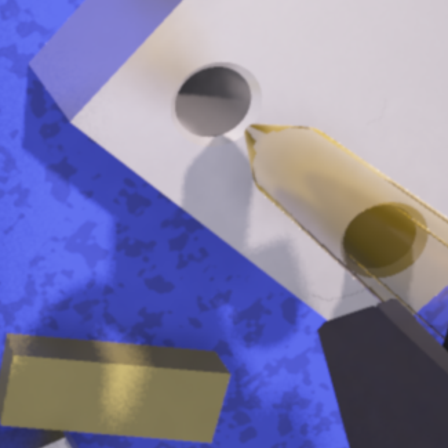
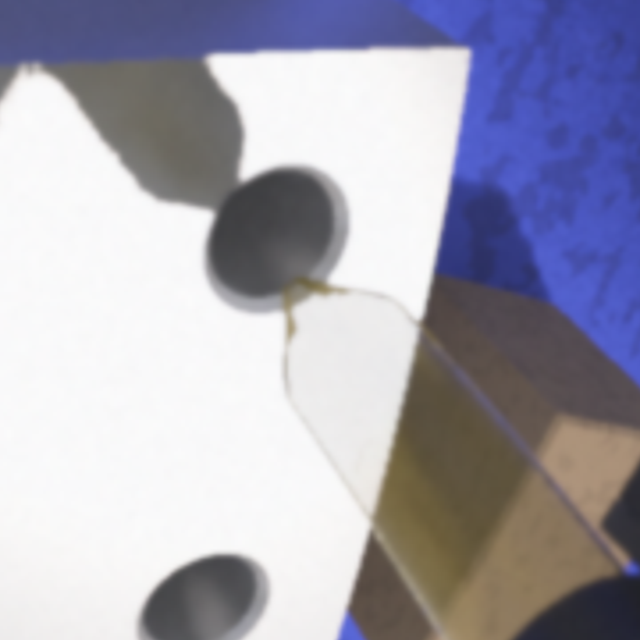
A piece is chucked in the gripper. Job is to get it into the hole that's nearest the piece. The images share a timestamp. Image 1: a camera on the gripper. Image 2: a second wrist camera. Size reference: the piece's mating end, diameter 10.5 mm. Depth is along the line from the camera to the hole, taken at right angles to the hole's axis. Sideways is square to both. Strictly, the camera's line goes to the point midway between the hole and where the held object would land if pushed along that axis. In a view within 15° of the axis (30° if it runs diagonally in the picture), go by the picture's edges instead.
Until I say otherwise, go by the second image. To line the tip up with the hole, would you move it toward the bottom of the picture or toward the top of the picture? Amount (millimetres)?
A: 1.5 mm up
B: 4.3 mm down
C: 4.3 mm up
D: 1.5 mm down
A

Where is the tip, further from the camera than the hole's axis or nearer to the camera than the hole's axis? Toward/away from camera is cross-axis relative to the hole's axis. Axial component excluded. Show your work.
The second image: tip at (298, 293), hole at (278, 240)
The first image: tip at (253, 132), hole at (216, 104)
Let g be the gap along the axis, d the offset away from the second image's camera, and s the offset downward in the second image
s ≈ 1.5 mm
In the second image it looks 3.8 mm out along the axis: 0.61 g + 0.79 d - 0.01 s = 3.8
In the first image it looks 5.8 mm out along the axis: 0.55 g - 0.59 d + 0.59 s = 5.8
Solving: g = 7.7 mm, d = -1.1 mm
So: Nearer

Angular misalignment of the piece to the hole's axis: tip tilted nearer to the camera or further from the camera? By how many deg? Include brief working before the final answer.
If it were straight, the piece would be seen about 39° from end-on
It's seen about 38° from end-on
Its rear end leans 39 - 38 = 1° nearer to the camera, so its tip points further from the camera
So: Further, 1°

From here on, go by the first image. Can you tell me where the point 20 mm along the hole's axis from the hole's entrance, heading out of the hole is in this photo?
(294, 167)

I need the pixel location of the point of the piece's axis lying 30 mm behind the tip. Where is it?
(415, 261)

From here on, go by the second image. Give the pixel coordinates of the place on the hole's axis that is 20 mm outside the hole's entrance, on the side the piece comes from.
(394, 374)

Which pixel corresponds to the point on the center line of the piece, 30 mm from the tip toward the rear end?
(486, 539)

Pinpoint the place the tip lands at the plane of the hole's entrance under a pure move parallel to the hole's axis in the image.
(257, 245)

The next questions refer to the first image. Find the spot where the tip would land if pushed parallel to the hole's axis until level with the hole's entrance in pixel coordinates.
(226, 110)

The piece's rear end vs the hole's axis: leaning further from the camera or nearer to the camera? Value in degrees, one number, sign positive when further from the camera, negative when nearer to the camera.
1
